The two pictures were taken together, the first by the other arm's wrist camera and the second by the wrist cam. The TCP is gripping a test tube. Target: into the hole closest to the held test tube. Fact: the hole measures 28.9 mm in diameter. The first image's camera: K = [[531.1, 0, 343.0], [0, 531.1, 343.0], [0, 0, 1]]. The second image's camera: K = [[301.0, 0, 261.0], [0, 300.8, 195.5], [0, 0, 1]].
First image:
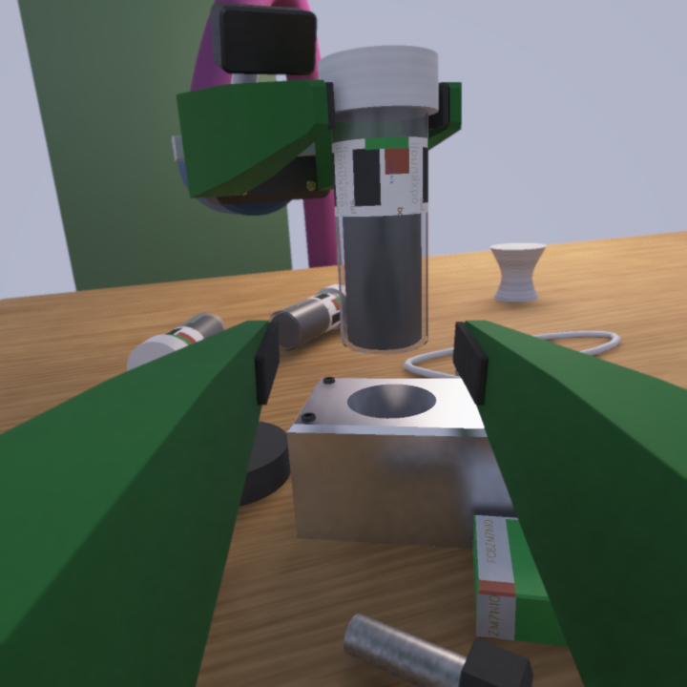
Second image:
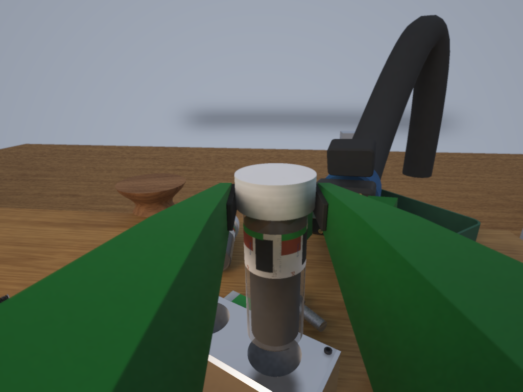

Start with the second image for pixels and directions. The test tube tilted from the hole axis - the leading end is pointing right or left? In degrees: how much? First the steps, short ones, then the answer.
Leading end at (275, 330)
50 mm back along its center line: (275, 241)
If it were straight, that would be at (276, 241)
The difference has a component of 1.6 px left
At about 2.26 px/mm, that's 1.6 / 2.26 = 0.7 mm
Its top leans asin(0.7 / 50) = 1° that way, so its leading end points right
Answer: right, 1°
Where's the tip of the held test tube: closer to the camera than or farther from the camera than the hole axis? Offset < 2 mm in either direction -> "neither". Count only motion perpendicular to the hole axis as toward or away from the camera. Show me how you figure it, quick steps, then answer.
The second image: leading end at (275, 330), hole at (274, 352)
The first image: leading end at (384, 342), hole at (391, 399)
Let g be the gap along the axis, d the offset away from the second image's camera, and s the offset to the right in the second image
s ≈ 0.1 mm
In the second image it looks 9.8 mm out along the axis: 0.68 g + 0.73 d = 9.8
In the first image it looks 18.2 mm out along the axis: 0.92 g - 0.35 d - 0.15 s = 18.2
Solving: g = 18.4 mm, d = -3.7 mm
Answer: closer
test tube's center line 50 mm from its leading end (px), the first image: (380, 179)
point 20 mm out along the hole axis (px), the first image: (389, 340)
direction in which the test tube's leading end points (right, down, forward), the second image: [0.01, 0.94, 0.34]
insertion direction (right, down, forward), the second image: [0.00, 0.94, 0.34]
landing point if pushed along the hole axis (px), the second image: (274, 358)
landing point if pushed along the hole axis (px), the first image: (386, 396)
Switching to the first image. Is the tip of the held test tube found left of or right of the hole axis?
left
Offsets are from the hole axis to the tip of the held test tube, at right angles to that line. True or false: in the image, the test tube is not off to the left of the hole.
False
